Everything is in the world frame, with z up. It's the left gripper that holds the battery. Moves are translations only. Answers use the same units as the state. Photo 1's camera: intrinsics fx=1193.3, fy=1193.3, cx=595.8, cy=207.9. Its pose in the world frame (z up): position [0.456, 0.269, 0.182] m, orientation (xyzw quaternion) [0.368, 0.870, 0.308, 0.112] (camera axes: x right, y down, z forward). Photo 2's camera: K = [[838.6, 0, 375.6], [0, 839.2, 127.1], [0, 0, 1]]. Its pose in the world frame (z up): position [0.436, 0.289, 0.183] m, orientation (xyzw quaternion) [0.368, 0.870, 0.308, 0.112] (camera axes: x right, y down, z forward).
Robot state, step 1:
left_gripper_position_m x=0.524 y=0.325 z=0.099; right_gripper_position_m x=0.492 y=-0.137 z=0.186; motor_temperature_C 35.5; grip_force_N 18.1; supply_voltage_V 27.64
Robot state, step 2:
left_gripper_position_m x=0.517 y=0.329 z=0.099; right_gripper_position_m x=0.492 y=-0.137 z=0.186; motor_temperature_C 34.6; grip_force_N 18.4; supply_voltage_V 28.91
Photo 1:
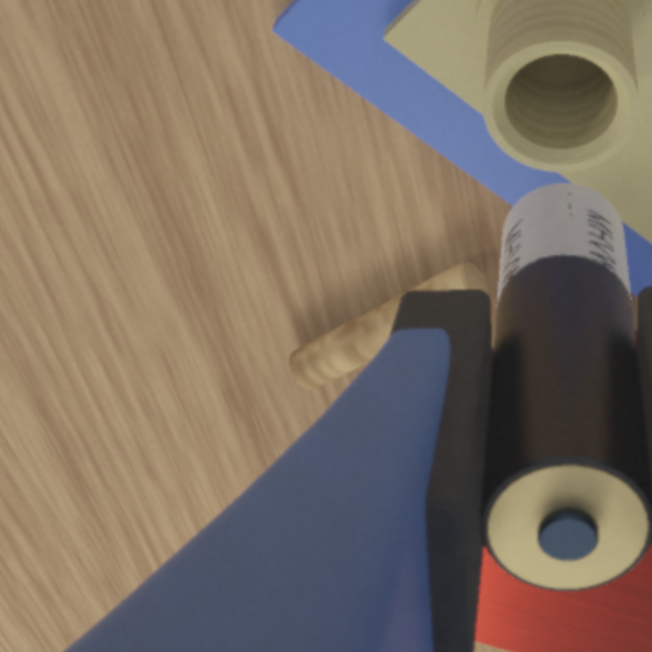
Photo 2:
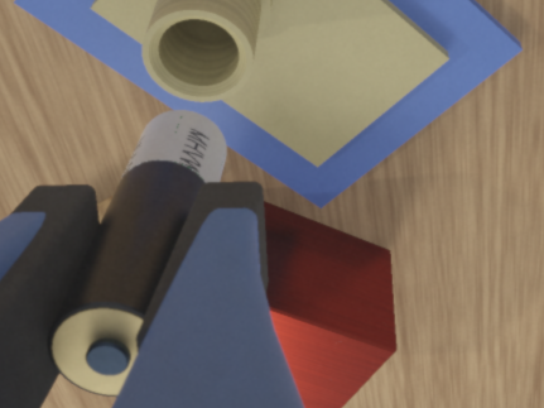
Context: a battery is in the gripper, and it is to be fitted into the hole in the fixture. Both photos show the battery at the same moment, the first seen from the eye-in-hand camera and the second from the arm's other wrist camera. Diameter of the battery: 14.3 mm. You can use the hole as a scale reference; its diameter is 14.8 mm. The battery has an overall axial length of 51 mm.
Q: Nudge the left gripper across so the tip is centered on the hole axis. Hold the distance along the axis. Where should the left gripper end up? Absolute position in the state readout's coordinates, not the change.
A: x=0.514 y=0.326 z=0.099
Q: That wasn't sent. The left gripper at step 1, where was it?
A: x=0.524 y=0.325 z=0.099
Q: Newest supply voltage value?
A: 28.91 V
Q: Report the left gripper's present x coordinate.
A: 0.517
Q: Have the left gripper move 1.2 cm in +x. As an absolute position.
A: x=0.529 y=0.329 z=0.099
